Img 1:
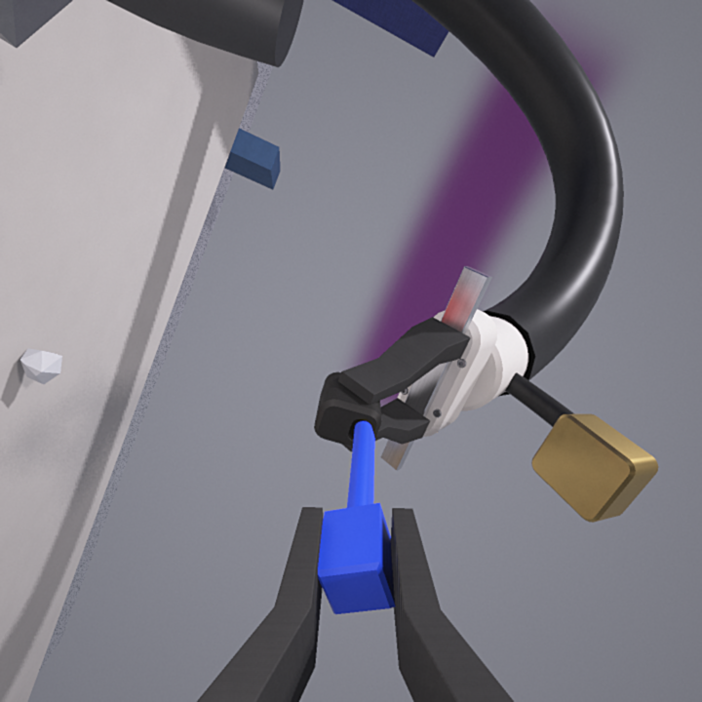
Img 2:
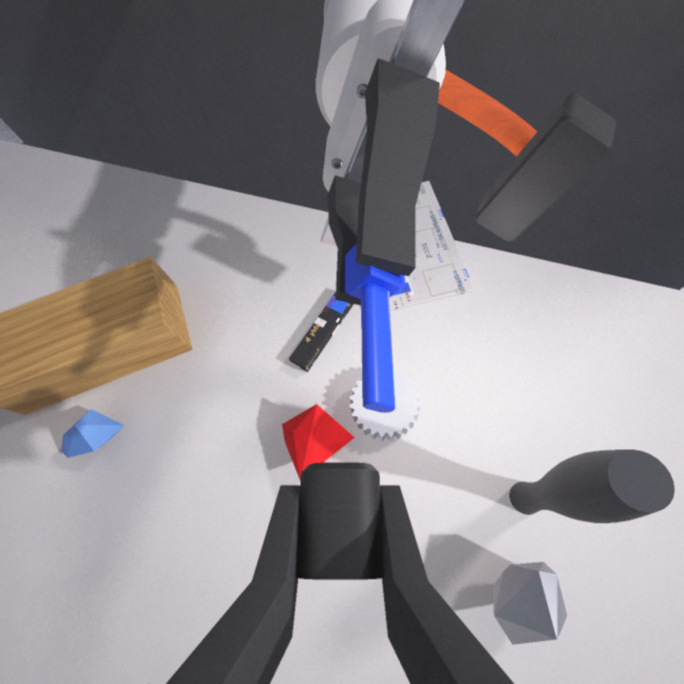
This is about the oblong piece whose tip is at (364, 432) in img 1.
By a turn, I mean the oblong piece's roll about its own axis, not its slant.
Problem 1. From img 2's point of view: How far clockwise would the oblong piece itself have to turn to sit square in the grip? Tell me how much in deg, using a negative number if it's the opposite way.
-15
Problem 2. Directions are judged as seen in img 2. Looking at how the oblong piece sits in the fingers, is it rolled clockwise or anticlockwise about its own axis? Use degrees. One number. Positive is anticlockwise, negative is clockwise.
-15
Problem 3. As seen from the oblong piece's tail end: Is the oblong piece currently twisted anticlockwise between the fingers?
Yes
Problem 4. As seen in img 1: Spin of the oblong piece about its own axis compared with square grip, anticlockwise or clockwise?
Anticlockwise
